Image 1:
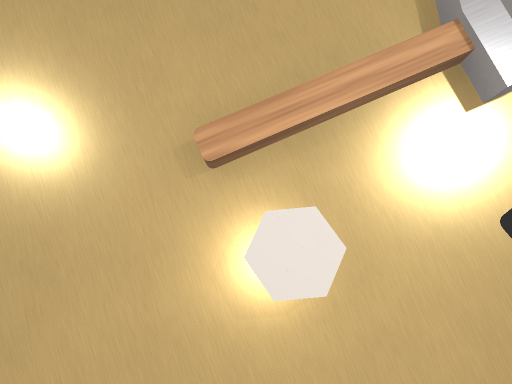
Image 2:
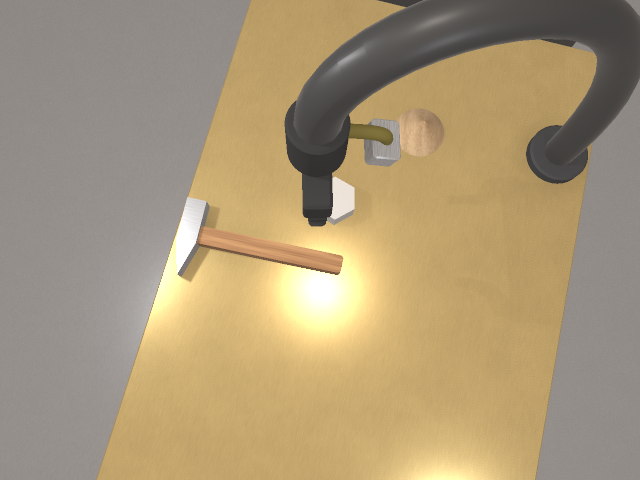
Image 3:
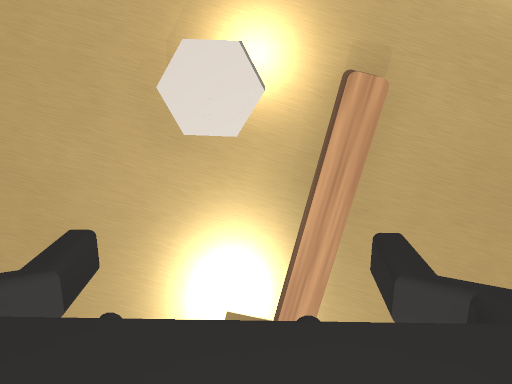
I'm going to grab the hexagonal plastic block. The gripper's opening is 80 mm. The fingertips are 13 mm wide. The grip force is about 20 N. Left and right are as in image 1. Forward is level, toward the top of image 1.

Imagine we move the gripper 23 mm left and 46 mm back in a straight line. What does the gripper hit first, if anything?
Nothing
